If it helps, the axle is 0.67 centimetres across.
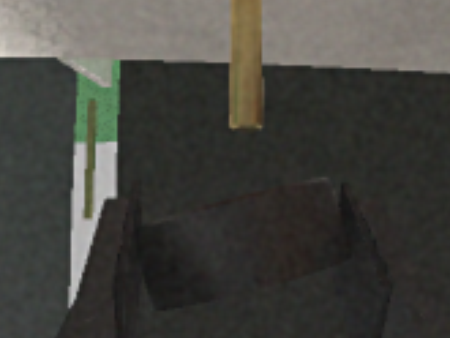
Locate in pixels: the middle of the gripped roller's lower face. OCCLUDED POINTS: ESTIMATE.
(231, 205)
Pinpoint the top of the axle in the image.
(246, 129)
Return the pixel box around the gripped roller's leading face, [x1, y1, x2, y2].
[132, 176, 329, 230]
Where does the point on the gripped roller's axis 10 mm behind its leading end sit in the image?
(244, 254)
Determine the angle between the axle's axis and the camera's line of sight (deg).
79 deg
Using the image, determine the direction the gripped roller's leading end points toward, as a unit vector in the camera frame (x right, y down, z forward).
[-0.25, -0.95, 0.19]
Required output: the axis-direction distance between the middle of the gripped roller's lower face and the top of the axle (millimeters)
15.4 mm
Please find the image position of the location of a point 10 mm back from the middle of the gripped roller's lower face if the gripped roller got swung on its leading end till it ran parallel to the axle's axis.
(230, 256)
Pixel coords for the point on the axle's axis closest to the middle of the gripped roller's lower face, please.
(246, 206)
